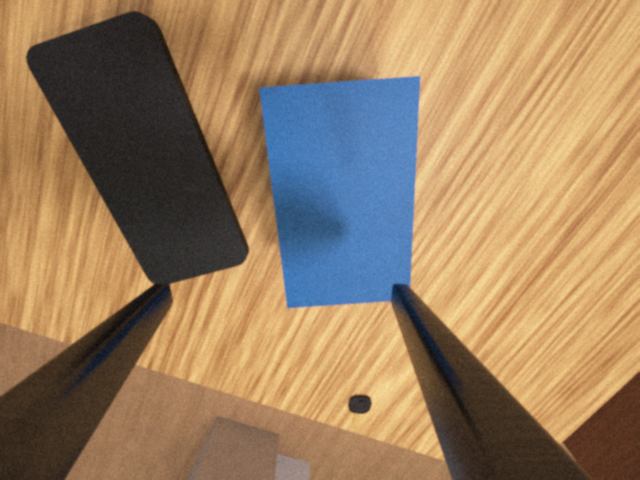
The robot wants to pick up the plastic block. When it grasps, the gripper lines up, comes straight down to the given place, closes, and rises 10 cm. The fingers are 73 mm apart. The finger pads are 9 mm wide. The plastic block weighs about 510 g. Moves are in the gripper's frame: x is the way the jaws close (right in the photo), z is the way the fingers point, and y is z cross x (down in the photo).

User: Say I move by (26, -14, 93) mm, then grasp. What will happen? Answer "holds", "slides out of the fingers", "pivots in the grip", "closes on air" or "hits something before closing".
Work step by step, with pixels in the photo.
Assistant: Open fingertips: (277, 185) and (403, 186)
Their height above the table: 42 mm
Way in: clear.
The fingers overlap it by 41 mm from their tips.
Width at the pads: 65 mm
Once gripped, the pads press on it about 5° from head-on.
Weight: about 510 g
Center of mass: (338, 186), 3 mm horizontally from the middle of where it's gripped
The pads can hold that.
Answer: holds

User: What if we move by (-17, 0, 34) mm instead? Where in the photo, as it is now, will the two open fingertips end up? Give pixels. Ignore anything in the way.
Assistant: (162, 250) and (334, 250)

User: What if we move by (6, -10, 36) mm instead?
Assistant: (216, 227) and (389, 227)
